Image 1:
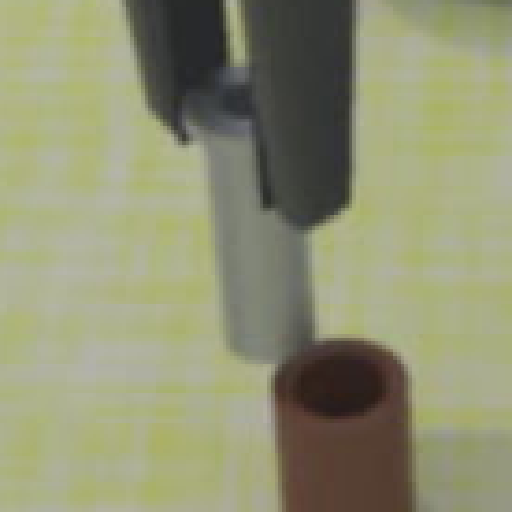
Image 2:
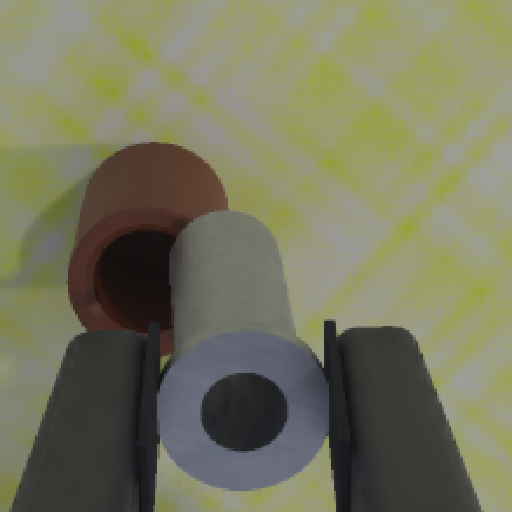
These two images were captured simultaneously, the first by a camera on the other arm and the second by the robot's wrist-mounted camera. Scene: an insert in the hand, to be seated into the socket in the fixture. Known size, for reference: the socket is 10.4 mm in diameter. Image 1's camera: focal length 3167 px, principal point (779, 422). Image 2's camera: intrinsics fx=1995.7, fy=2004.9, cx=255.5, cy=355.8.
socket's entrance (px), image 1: (339, 380)
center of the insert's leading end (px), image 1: (270, 334)
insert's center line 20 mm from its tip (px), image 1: (257, 184)
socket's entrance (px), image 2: (148, 284)
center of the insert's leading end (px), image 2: (225, 262)
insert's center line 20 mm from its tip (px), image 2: (236, 354)
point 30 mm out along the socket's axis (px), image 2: (134, 420)
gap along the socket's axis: 3.9 mm
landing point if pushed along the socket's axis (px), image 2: (225, 248)
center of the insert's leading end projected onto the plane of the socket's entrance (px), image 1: (272, 361)
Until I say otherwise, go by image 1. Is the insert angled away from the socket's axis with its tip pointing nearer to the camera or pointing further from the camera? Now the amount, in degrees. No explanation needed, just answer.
3° nearer
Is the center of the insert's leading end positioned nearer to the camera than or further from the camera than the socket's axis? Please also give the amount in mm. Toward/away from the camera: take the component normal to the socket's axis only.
3.9 mm further
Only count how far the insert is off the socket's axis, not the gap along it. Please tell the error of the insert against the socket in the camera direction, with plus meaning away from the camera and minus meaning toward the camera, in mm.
+3.9 mm
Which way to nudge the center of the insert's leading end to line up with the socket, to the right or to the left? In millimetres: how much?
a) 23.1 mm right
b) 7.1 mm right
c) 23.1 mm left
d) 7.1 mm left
b
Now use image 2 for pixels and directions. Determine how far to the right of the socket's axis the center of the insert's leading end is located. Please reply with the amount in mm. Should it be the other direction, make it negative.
7.0
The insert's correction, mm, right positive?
-7.0 mm
